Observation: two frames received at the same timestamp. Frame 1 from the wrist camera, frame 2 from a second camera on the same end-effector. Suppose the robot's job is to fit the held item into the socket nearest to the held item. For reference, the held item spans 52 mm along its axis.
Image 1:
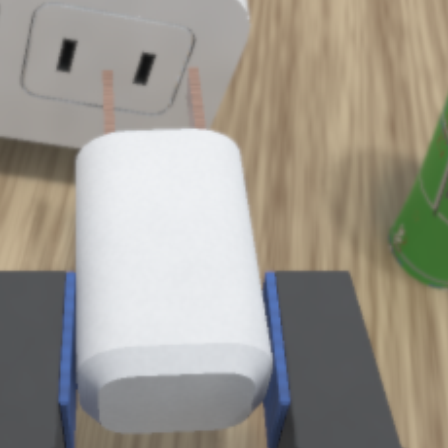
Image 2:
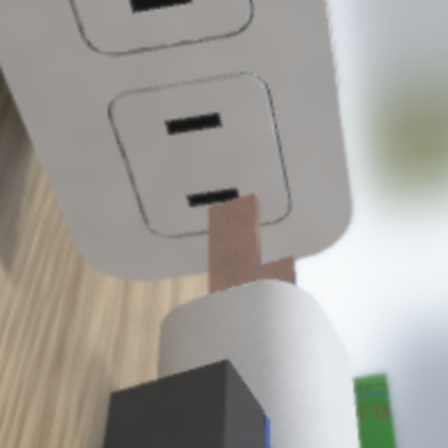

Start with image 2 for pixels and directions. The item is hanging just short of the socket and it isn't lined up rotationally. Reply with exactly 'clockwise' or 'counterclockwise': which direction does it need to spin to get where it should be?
clockwise
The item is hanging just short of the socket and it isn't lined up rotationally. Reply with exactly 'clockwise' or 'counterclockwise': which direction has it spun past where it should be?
counterclockwise
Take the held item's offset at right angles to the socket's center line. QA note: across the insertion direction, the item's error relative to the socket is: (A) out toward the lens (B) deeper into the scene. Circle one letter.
B
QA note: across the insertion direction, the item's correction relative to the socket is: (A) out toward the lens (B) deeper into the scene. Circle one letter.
A
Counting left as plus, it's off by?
-6.4 mm
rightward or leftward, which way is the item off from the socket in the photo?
rightward
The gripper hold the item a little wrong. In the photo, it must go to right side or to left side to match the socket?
Left side
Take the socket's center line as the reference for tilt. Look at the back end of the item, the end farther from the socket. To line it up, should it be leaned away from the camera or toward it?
Toward it
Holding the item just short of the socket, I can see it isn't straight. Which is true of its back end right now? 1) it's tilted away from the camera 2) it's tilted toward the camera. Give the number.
1
